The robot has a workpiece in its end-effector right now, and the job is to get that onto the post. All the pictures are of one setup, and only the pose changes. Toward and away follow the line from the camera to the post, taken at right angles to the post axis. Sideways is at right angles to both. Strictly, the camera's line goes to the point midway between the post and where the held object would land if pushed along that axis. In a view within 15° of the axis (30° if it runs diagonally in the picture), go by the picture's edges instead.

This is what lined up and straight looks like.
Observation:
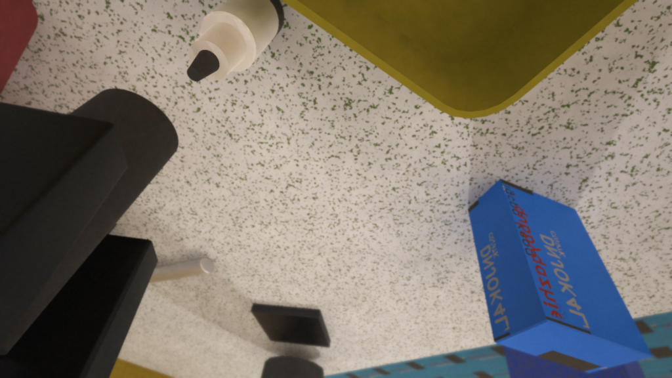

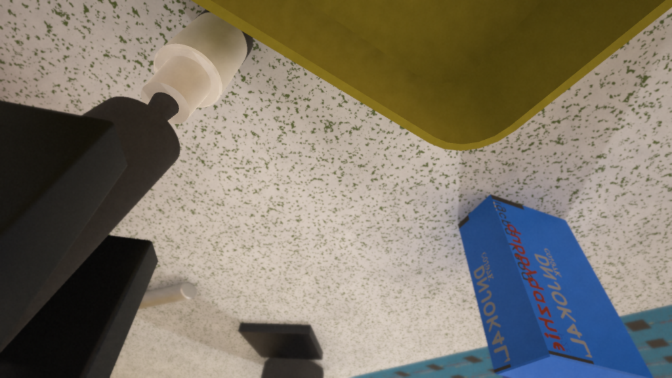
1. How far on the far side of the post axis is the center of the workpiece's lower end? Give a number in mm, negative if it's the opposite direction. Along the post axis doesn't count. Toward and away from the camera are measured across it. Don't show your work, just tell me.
-2

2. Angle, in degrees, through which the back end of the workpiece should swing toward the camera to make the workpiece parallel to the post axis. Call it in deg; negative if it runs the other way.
0
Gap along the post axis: 5 mm

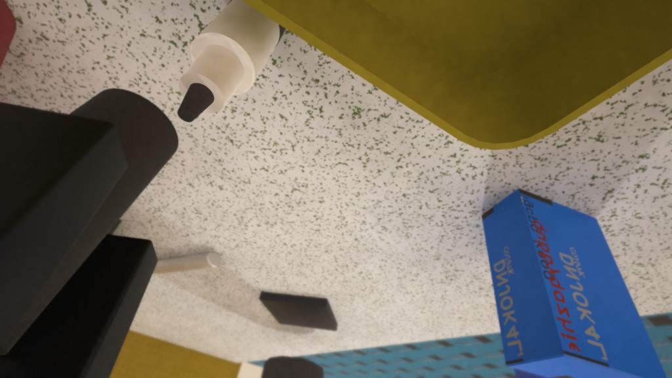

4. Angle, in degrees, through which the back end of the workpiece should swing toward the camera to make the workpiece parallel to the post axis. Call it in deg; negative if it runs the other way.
-4
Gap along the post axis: 10 mm

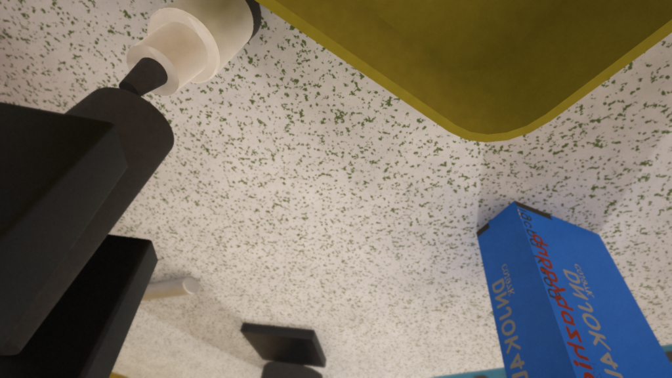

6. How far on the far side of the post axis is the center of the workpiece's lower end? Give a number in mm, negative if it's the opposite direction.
4

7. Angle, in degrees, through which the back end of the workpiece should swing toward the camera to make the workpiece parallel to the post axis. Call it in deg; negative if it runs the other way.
-2
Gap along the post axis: 3 mm

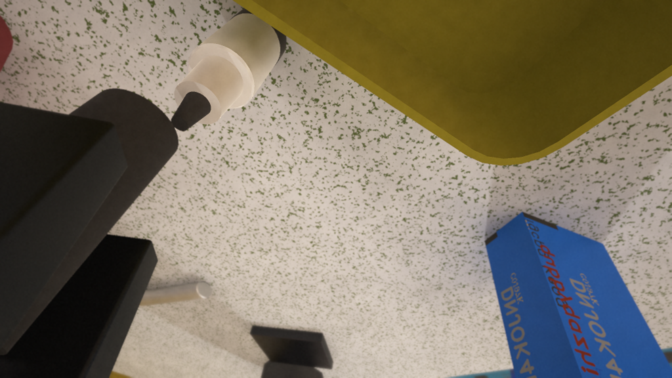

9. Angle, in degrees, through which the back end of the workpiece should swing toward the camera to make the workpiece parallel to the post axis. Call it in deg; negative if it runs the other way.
0
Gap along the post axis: 5 mm

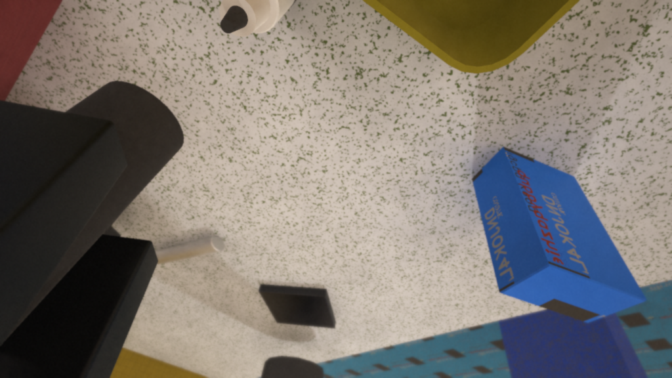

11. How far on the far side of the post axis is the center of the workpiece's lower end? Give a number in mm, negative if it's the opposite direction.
4

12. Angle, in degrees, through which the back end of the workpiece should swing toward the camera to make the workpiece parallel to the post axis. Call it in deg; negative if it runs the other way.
7
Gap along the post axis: 45 mm

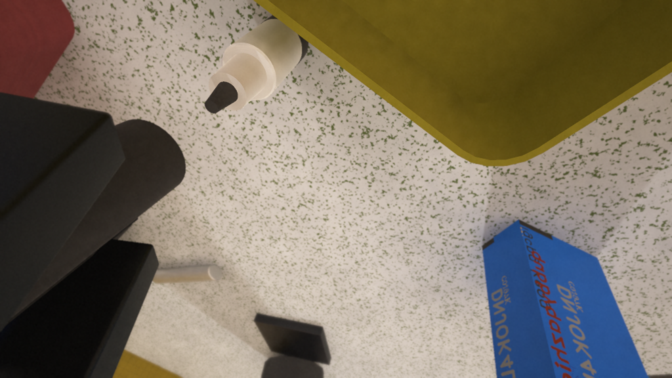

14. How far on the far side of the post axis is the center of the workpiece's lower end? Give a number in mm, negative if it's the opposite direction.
4

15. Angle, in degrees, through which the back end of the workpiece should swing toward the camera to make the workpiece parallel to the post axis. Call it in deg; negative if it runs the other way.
-12
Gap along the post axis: 22 mm

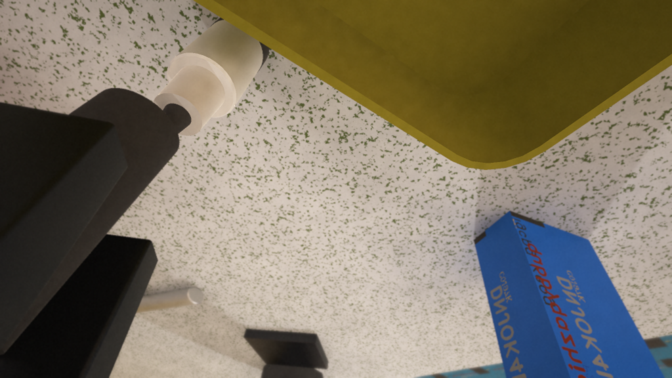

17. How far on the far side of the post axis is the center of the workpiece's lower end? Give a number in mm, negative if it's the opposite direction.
0
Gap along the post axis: 1 mm
